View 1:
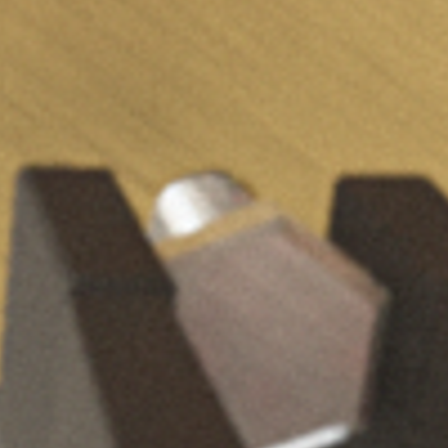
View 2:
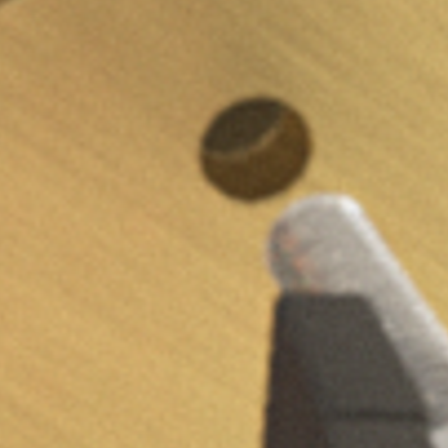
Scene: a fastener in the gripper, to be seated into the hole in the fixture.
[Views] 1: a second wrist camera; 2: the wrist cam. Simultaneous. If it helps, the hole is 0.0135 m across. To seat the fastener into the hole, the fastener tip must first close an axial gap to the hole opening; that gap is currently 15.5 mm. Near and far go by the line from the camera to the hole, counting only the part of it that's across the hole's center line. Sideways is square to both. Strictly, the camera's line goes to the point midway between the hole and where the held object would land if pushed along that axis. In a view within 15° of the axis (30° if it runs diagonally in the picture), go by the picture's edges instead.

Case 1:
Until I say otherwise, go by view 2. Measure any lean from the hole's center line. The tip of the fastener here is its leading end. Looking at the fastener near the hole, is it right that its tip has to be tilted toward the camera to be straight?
No

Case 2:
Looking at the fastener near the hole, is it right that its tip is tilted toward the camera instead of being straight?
Yes

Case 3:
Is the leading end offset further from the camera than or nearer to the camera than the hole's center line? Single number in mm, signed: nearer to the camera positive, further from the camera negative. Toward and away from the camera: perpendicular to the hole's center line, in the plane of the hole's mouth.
-6.2

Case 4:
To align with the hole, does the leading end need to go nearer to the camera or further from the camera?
Nearer

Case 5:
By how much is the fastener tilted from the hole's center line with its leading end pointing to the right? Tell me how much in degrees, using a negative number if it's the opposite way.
-2

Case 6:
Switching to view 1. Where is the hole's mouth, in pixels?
[208, 224]

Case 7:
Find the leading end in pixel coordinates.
[204, 227]

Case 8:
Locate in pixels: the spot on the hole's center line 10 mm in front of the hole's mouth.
[226, 252]

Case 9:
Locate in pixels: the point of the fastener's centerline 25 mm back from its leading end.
[225, 273]

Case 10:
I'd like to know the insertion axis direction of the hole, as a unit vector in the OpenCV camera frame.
[0.02, -0.32, 0.95]

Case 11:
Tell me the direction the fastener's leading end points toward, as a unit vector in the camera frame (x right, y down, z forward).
[0.15, -0.17, 0.97]

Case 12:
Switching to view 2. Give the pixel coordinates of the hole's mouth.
[256, 152]

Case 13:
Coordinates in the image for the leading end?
[314, 241]

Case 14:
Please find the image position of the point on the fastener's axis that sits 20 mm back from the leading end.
[377, 341]

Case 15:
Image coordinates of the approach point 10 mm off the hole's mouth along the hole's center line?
[272, 181]

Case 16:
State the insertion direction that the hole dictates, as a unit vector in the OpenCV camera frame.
[-0.07, -0.42, 0.91]

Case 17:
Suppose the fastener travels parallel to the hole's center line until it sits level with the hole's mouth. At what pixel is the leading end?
[287, 192]

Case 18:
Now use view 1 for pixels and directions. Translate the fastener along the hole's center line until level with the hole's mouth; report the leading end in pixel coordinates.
[179, 184]
